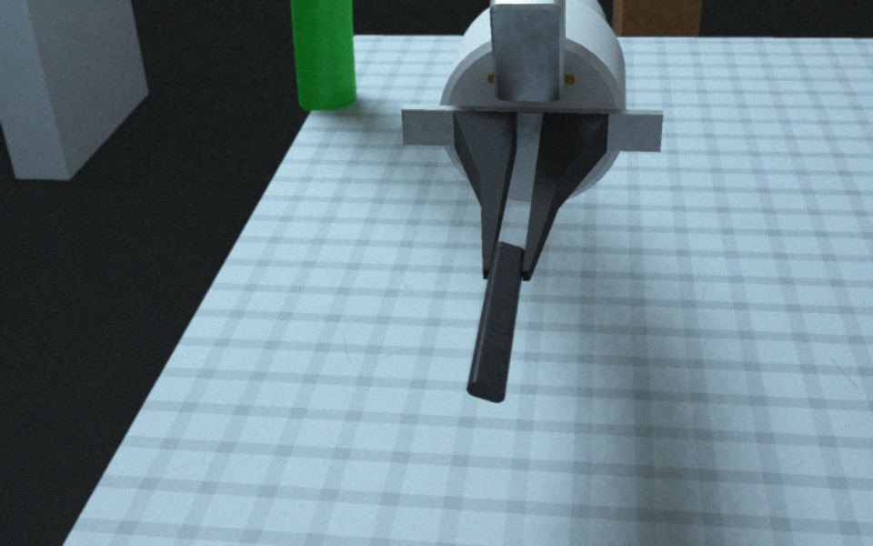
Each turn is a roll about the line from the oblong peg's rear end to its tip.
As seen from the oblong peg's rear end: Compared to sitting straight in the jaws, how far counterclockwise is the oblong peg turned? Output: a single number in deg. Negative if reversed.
18
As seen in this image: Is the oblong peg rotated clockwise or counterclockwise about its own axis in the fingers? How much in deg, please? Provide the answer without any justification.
Clockwise, 18 degrees
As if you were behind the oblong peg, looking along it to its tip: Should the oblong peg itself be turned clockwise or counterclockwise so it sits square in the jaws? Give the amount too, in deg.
Clockwise, 18 degrees
